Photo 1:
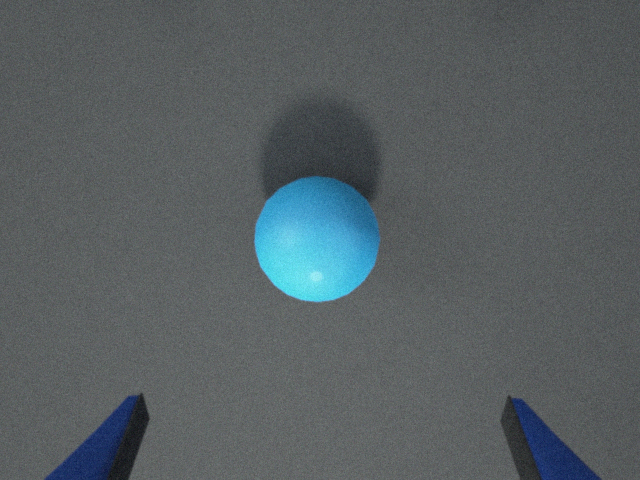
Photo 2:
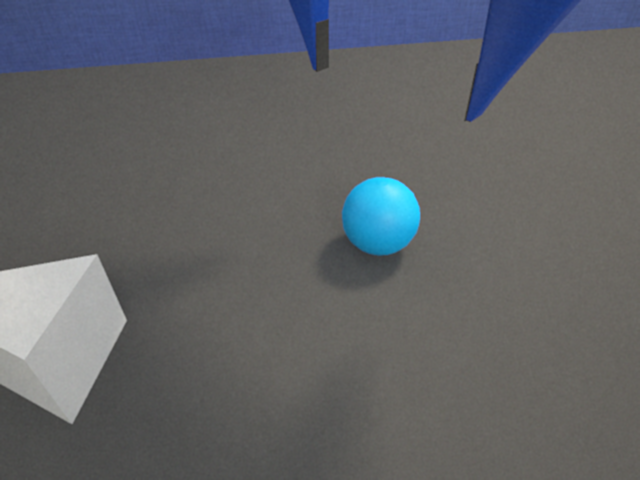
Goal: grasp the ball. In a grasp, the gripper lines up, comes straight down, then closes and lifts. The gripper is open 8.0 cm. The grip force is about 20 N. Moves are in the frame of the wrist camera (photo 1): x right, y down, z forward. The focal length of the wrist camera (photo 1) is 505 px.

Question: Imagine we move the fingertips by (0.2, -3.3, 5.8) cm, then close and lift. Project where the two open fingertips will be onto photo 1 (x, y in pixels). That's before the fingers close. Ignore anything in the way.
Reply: (210, 252) and (446, 253)

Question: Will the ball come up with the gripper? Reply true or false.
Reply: true

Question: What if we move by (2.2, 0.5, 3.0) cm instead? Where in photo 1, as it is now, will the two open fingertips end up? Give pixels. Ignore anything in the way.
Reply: (259, 390) and (542, 392)

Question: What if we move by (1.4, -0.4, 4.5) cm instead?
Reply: (240, 345) and (495, 347)

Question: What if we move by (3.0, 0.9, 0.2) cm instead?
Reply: (281, 444) and (634, 447)

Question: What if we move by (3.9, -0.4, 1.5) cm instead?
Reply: (320, 370) and (636, 372)
